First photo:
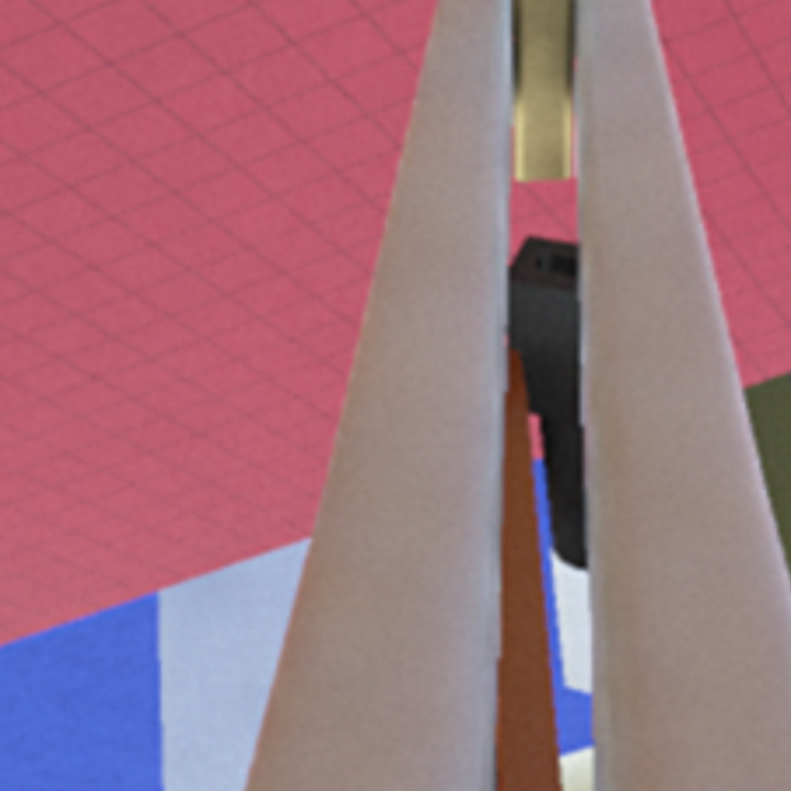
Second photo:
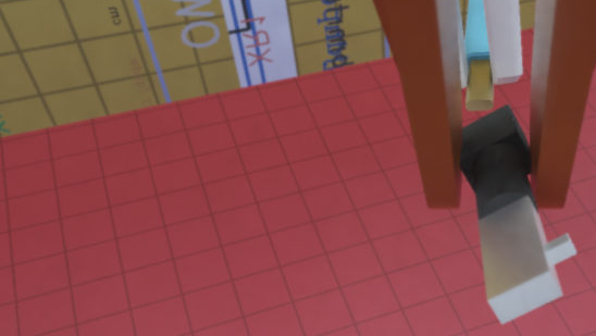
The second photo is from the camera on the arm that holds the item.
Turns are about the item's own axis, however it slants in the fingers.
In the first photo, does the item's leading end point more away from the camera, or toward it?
toward
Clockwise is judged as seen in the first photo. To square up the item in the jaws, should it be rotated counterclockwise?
yes
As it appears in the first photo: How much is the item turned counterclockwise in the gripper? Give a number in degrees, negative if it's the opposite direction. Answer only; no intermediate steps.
-27
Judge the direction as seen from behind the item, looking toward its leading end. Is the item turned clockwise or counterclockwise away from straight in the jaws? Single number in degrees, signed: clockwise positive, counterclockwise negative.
-27
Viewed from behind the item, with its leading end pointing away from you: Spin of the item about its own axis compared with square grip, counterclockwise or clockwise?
counterclockwise
